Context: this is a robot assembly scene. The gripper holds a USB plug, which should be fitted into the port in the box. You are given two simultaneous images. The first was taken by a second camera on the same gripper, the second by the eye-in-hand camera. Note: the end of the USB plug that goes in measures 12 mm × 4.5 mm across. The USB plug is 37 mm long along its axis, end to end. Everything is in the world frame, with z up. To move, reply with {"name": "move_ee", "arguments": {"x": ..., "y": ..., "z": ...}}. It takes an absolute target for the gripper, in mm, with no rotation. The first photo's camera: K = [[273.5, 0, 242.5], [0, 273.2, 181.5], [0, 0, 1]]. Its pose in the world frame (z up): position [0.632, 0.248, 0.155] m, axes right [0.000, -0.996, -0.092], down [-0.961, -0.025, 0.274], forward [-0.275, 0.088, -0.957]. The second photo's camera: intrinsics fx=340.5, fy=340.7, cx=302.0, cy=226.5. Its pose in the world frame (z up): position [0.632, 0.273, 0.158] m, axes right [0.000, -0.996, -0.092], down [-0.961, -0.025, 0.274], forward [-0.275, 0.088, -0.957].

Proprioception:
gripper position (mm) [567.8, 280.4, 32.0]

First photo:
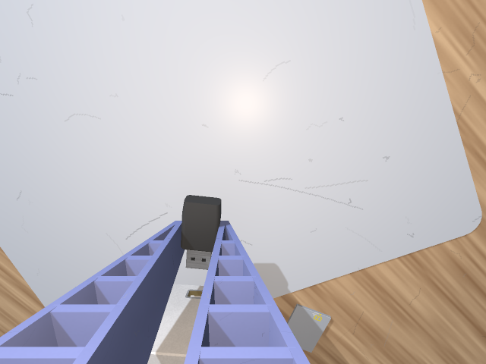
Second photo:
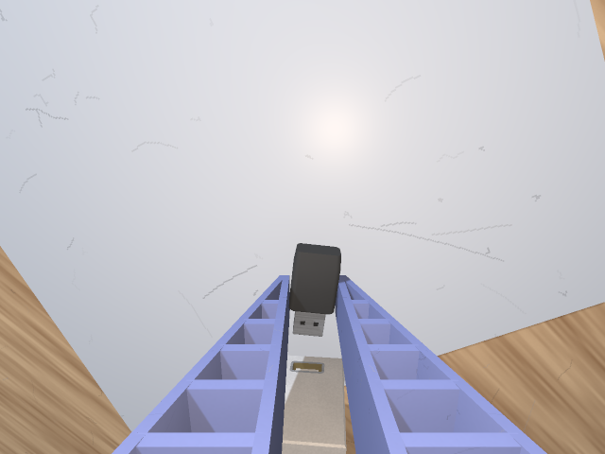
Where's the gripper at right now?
[567.8, 280.4, 32.0]
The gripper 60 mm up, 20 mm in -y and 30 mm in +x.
{"name": "move_ee", "arguments": {"x": 597.8, "y": 260.4, "z": 92.0}}
